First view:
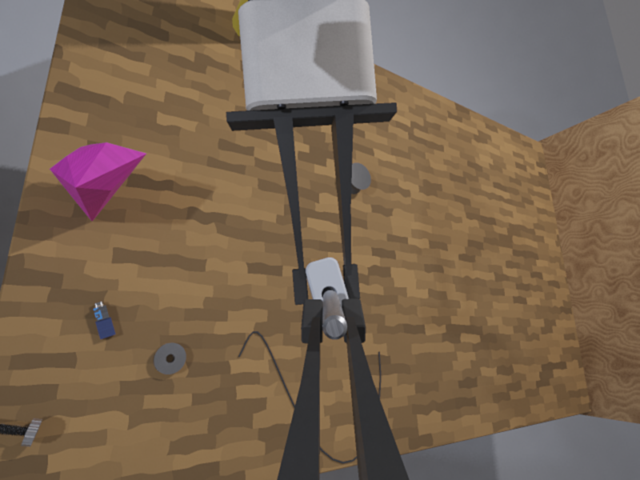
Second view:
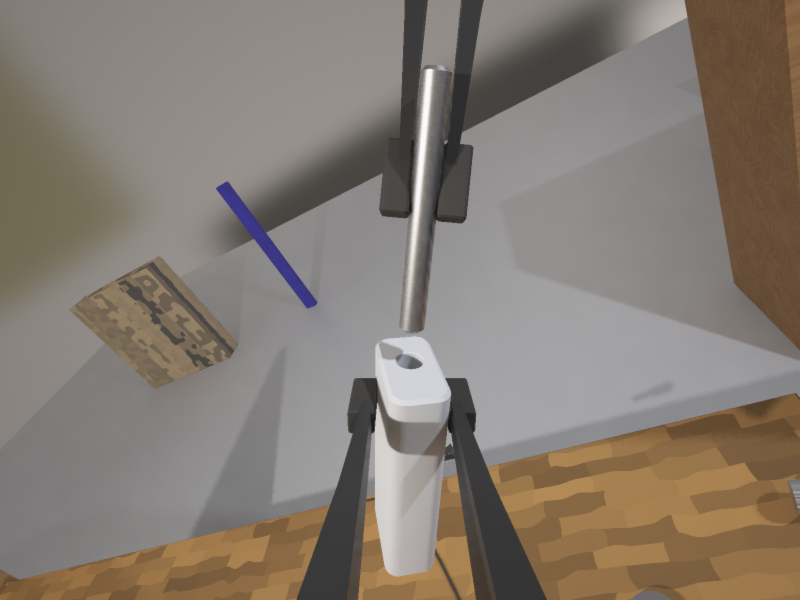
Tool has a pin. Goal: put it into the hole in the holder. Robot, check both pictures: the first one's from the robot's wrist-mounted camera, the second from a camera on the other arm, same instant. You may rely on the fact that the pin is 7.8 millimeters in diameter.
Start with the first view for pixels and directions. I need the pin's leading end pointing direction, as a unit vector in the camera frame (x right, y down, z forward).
[0.01, 0.03, 1.00]
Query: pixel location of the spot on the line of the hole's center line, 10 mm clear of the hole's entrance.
[330, 294]
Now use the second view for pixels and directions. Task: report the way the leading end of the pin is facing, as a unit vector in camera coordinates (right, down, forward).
[-0.08, 0.93, 0.36]
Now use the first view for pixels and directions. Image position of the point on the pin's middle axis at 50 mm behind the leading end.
[333, 315]
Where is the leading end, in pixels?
[330, 297]
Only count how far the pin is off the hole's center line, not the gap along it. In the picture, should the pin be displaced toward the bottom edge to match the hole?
No
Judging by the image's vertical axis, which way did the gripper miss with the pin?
Down
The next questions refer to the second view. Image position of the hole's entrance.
[409, 360]
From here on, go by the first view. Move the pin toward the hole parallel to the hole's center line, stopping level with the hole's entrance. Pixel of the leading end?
[329, 297]
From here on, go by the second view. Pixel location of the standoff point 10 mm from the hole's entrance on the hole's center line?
[411, 332]
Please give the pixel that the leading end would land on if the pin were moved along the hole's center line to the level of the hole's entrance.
[410, 357]
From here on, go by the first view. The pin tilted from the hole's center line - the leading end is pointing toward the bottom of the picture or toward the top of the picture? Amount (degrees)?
Up, 7 deg
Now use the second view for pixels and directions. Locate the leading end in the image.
[411, 329]
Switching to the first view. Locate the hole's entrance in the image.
[329, 294]
